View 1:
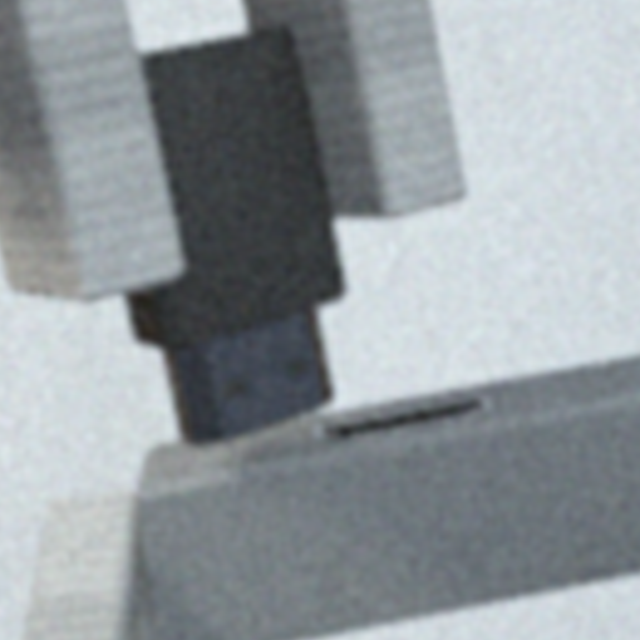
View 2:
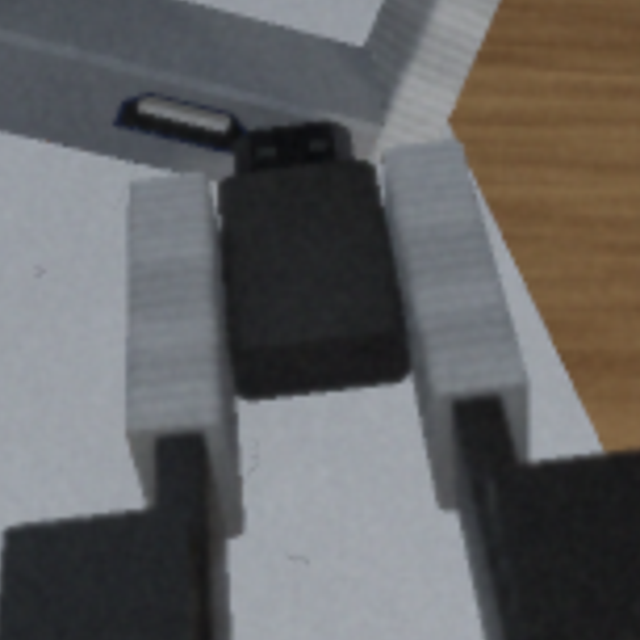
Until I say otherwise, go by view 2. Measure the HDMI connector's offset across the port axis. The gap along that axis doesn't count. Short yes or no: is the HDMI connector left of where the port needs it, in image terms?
No

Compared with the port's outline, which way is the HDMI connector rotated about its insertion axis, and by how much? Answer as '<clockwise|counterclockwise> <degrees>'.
counterclockwise 26

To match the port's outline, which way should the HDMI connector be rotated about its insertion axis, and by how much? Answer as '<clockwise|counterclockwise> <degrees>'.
clockwise 26

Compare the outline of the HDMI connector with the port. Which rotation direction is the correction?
Clockwise

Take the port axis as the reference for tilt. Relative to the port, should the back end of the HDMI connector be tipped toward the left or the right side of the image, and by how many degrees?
Toward the left side, 2 degrees
